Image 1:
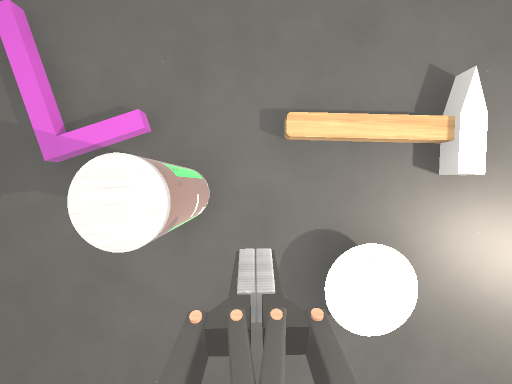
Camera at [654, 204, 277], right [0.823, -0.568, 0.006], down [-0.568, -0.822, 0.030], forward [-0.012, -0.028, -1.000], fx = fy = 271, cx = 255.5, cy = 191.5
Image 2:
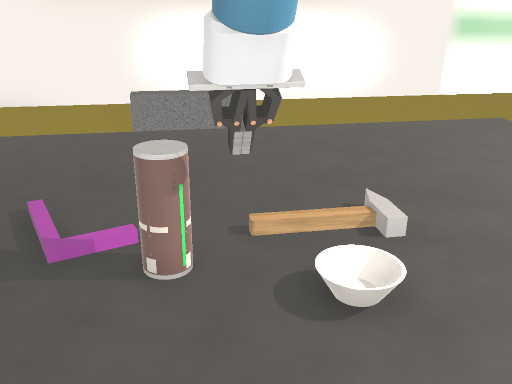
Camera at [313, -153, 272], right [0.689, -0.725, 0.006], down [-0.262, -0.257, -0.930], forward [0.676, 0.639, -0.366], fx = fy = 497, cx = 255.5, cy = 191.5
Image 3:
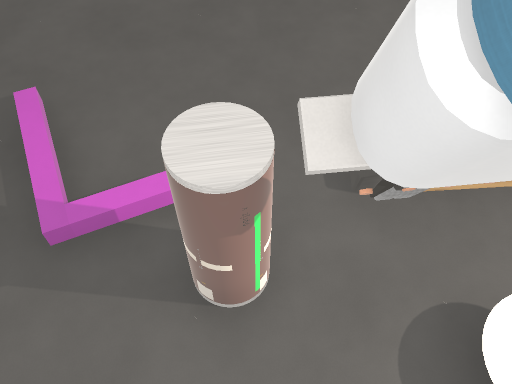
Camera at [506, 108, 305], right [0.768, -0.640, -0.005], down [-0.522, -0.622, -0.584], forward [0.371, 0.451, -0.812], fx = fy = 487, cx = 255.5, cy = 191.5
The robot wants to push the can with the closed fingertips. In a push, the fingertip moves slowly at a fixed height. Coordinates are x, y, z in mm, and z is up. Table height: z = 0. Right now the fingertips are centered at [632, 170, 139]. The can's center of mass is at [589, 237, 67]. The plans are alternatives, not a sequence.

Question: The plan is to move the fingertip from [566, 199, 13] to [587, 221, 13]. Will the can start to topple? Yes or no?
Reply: No

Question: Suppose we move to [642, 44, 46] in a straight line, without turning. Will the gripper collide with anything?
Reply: No
